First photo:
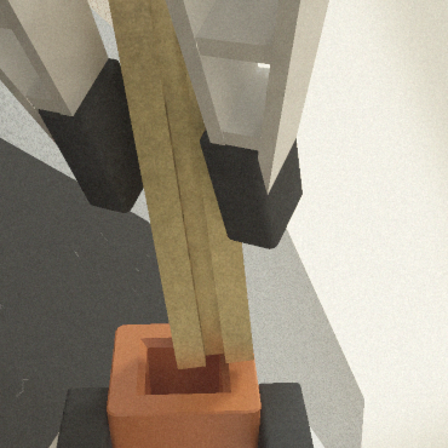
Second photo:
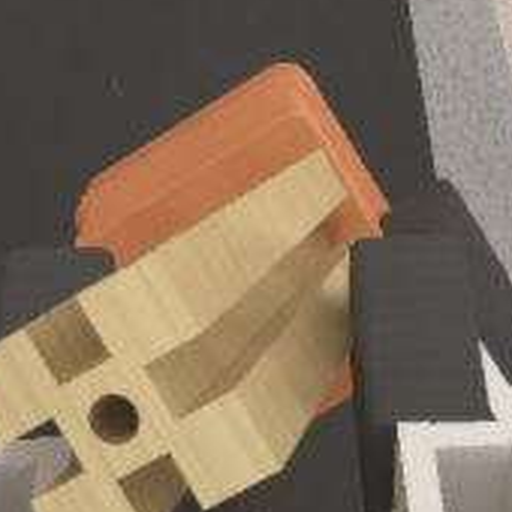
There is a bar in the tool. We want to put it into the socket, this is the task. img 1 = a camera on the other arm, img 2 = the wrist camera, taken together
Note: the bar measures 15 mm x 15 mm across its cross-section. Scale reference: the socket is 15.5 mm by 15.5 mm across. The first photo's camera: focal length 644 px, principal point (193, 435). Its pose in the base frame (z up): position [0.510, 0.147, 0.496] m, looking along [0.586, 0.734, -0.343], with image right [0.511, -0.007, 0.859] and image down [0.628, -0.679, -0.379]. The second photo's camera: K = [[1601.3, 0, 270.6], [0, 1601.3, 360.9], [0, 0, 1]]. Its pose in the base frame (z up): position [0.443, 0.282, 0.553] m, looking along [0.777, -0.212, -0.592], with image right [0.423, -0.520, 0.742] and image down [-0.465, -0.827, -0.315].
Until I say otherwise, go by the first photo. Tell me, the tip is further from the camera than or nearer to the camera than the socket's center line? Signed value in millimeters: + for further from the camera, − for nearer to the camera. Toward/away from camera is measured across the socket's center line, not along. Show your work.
The first photo: tip at (215, 346), socket at (183, 364)
The second photo: tip at (294, 248), socket at (254, 298)
Let g be the gap along the axis, d the offset away from the first photo's camera, and s the offset to the right in the first photo
s ≈ 6.6 mm
In the first photo it looks 3.4 mm out along the axis: 0.78 g + 0.62 d - 0.02 s = 3.4
In the second photo it looks -5.0 mm out along the axis: 0.24 g - 0.85 d - 0.48 s = -5.0
Solving: g = 2.3 mm, d = 2.8 mm
=> 2.8

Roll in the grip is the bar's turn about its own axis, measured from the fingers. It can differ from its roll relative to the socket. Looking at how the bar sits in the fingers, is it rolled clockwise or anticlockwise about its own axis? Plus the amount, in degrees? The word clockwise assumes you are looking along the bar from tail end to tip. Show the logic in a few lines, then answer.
Across its tip, its midline runs from (179, 350) to (251, 341)
Square in the fingers, that would run from (183, 342) to (248, 350)
So it's rolled about 29° anticlockwise
=> anticlockwise, 29°

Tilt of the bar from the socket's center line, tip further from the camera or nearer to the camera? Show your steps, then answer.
If it were straight, the bar would be seen about 53° from end-on
It's seen about 62° from end-on
Its tail end leans 62 - 53 = 9° further from the camera, so its tip points nearer to the camera
=> nearer

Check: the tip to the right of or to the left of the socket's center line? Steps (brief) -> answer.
Tip at (215, 346), socket at (183, 364)
Gap along the axis ≈ 2.2 mm
Pushed straight in, it lands at (215, 355)
Its miss has a component of 32.1 px to the right
Scale that way ≈ 4.88 px/mm
Offset = 32.1 / 4.88 = 6.6 mm
=> right

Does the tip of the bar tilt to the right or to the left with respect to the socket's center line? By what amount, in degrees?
right, 7°
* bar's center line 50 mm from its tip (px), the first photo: (174, 69)
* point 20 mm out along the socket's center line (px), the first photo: (179, 277)
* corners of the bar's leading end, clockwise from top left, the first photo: (179, 333), (249, 324), (254, 359), (177, 369)
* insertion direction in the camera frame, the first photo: [0.02, 0.71, 0.71]
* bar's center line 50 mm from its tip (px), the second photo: (188, 349)
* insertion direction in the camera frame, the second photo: [-0.02, -0.28, 0.96]
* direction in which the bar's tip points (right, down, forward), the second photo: [0.17, -0.21, 0.96]
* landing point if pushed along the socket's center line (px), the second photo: (294, 243)

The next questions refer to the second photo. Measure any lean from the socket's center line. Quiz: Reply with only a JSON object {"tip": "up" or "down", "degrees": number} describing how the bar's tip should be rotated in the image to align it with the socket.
{"tip": "up", "degrees": 3}
